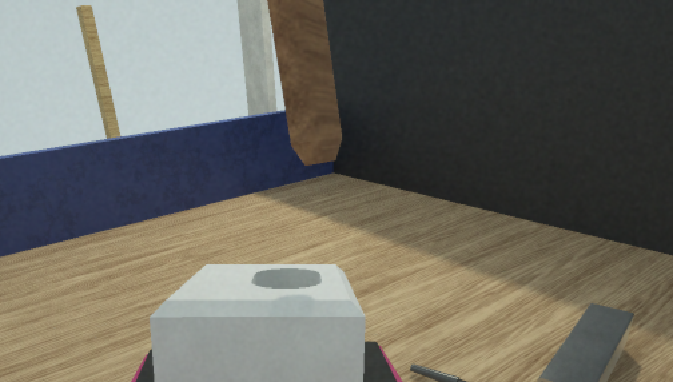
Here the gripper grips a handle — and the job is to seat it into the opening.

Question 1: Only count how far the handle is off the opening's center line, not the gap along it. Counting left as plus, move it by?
7 mm
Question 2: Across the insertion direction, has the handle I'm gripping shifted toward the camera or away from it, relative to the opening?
It has shifted toward the camera.
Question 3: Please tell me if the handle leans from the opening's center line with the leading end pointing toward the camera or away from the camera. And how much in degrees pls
Away, 2 deg
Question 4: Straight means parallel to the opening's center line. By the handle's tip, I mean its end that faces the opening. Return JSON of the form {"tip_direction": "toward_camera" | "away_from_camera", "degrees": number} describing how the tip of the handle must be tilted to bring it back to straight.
{"tip_direction": "toward_camera", "degrees": 2}
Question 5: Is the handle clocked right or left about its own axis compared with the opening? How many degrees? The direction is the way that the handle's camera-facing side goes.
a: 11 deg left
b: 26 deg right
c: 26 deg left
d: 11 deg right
c
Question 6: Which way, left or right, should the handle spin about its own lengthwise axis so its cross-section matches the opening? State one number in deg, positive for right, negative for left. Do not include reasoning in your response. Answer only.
26
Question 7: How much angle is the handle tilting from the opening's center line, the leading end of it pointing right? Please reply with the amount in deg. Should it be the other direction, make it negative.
10
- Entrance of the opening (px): [287, 277]
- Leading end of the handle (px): [320, 163]
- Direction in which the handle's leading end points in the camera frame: [0.17, 0.95, 0.28]
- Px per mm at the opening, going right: 4.7
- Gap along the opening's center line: 23 mm
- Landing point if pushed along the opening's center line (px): [319, 280]
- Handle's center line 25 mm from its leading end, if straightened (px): [322, 18]
